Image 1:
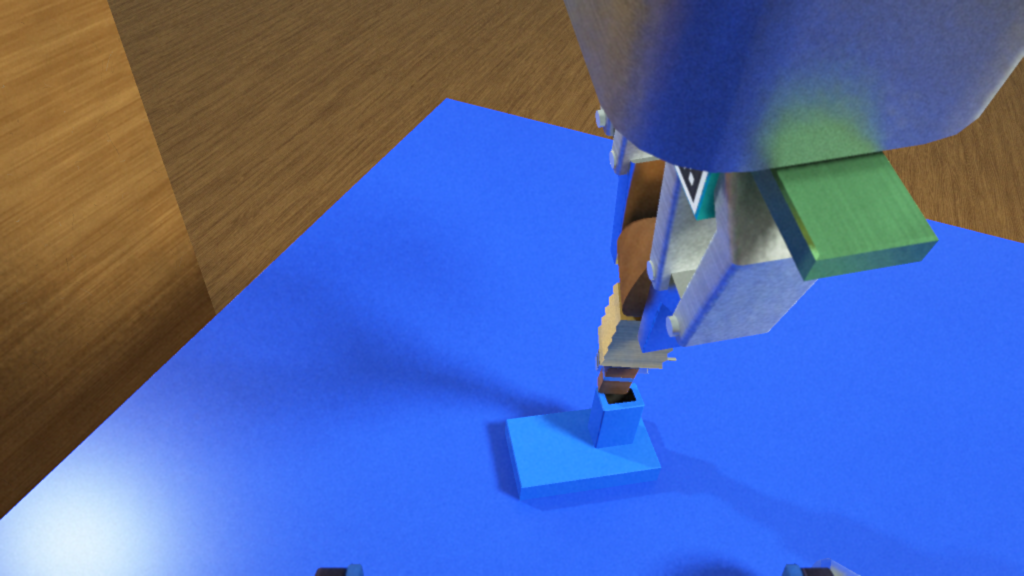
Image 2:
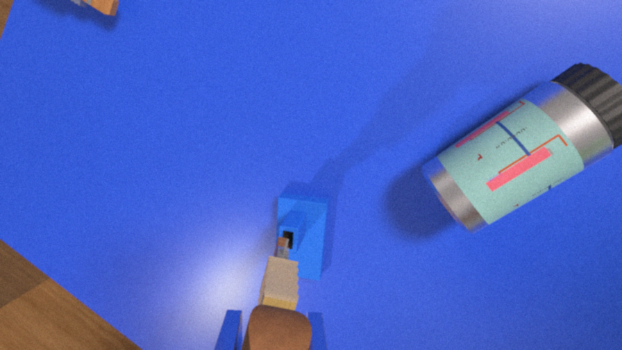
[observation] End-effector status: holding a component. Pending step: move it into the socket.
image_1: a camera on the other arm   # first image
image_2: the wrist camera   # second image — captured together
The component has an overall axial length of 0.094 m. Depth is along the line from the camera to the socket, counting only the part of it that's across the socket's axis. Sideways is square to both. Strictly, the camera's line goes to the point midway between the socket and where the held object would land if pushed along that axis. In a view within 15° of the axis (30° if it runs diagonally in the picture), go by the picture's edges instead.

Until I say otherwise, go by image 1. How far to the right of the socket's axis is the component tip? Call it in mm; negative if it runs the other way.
-4
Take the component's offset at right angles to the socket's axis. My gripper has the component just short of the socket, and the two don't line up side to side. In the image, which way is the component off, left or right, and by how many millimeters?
Left, 4 mm
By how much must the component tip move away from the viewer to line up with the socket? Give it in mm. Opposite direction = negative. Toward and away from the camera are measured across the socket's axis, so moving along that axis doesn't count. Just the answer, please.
-2
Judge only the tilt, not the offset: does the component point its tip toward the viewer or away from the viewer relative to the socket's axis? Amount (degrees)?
away, 13°
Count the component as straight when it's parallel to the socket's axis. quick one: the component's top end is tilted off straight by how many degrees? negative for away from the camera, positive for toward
+13°
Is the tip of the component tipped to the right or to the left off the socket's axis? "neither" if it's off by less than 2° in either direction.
left
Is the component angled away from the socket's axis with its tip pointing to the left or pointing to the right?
left
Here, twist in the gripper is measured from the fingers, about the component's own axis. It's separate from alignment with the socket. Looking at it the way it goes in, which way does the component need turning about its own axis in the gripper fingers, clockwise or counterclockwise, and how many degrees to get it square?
11° counterclockwise
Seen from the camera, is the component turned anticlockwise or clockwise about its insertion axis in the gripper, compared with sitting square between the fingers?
Clockwise
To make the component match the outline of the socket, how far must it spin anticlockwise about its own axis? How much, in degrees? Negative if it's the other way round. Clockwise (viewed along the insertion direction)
11
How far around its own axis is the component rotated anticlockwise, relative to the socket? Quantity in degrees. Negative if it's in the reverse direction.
-11
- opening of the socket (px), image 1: (620,396)
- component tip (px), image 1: (610,388)
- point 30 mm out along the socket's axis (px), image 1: (633,341)
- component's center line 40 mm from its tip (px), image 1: (635,335)
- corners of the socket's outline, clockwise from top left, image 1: (603,391), (631,387), (636,400), (608,404)
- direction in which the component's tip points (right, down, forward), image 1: [-0.08, 0.55, 0.83]
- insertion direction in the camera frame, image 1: [-0.05, 0.73, 0.68]
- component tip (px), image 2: (281,243)
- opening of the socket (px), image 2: (287,240)
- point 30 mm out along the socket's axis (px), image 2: (271,268)
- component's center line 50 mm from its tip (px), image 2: (276,302)
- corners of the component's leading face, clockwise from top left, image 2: (279,236), (287,238), (283,251), (275,249)
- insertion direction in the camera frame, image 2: [0.19, -0.28, 0.94]
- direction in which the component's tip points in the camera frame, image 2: [-0.04, -0.31, 0.95]
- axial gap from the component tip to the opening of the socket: 1 mm
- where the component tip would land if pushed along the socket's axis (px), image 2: (281,243)
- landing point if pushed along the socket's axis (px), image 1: (610,389)
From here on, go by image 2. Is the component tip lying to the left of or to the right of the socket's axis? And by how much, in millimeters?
left, 2 mm
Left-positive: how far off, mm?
2 mm
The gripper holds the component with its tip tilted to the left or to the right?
The tip is tilted to the left.
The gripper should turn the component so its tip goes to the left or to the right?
So the tip goes to the right.
